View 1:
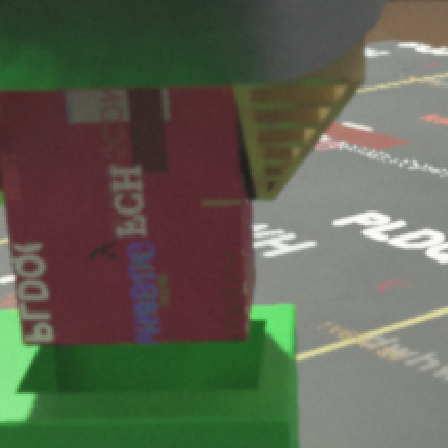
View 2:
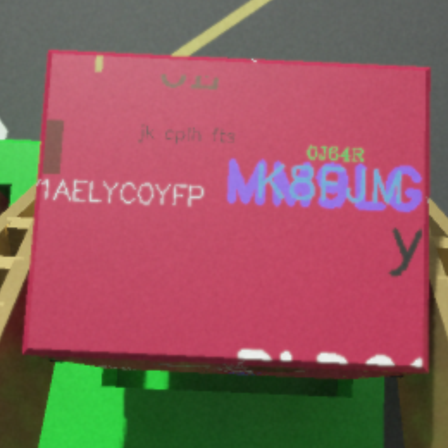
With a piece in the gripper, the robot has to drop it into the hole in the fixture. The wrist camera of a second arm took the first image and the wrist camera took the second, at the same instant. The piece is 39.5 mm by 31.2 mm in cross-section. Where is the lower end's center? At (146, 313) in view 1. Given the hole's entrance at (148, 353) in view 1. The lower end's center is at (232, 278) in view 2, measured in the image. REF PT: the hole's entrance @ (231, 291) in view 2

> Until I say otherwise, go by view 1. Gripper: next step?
It's lined up and straight, so guide it straight in.
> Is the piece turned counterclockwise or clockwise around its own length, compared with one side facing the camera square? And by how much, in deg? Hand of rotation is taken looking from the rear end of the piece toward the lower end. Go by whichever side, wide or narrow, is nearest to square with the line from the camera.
clockwise, 9°
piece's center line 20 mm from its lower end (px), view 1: (137, 209)
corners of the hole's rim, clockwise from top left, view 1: (51, 322), (266, 318), (258, 389), (13, 393)
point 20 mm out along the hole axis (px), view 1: (140, 251)
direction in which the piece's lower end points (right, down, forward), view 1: [0.02, 0.92, 0.39]
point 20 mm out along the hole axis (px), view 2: (232, 275)
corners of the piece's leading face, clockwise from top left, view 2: (123, 185), (349, 195), (345, 375), (110, 364)
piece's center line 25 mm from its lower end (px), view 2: (232, 256)
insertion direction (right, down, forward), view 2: [-0.02, 0.17, 0.98]
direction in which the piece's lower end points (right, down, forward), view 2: [-0.01, 0.17, 0.99]
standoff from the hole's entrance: 7.7 mm
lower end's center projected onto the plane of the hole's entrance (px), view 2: (231, 284)
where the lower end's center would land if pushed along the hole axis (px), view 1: (149, 351)
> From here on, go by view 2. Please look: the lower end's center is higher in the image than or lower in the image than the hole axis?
higher
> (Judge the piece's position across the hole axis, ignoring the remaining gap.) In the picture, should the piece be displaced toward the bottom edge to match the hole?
Yes
